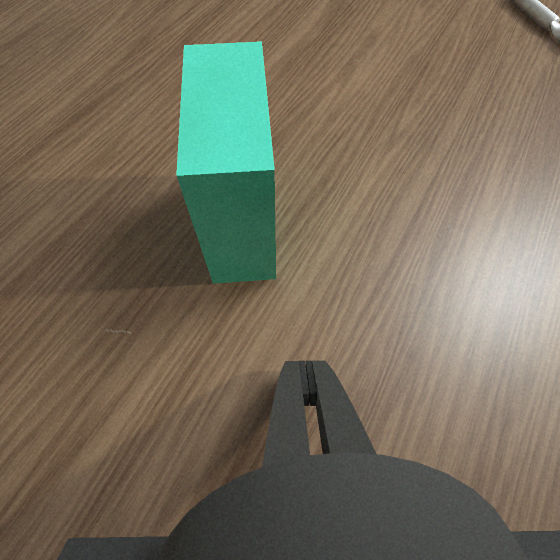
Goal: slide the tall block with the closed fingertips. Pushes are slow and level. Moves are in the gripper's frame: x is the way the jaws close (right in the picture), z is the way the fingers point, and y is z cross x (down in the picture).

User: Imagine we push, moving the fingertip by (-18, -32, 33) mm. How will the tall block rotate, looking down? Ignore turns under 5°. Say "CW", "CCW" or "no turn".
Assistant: no turn

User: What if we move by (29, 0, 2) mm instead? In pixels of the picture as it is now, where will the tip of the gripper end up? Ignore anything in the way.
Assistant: (380, 362)
